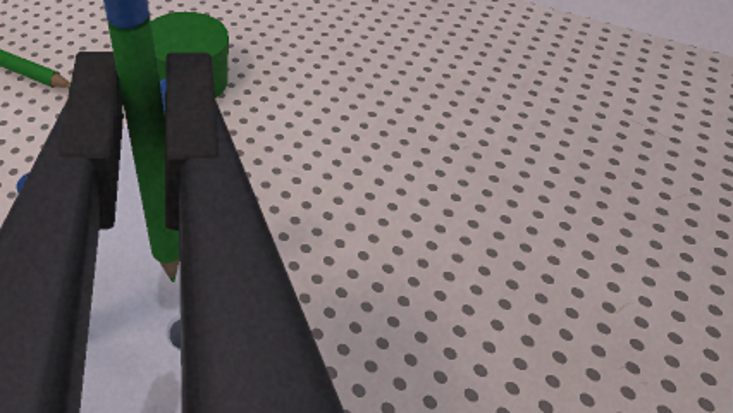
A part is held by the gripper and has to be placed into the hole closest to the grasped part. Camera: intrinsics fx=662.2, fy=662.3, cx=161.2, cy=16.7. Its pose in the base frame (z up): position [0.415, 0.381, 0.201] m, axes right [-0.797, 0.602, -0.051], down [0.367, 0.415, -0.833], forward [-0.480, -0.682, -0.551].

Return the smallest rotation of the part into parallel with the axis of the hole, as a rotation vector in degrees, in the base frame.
[-2, -3, 0]
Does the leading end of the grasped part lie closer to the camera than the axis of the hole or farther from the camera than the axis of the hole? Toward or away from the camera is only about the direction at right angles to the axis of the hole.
closer
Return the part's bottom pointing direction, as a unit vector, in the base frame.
[-0.05, 0.04, -1.00]
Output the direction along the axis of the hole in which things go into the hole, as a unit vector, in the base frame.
[0.00, 0.00, -1.00]
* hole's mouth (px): [185, 332]
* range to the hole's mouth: 20.2 cm
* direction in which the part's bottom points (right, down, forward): [0.11, 0.83, 0.55]
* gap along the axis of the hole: 26 mm
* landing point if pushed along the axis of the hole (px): [177, 338]
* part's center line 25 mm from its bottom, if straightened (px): [168, 214]
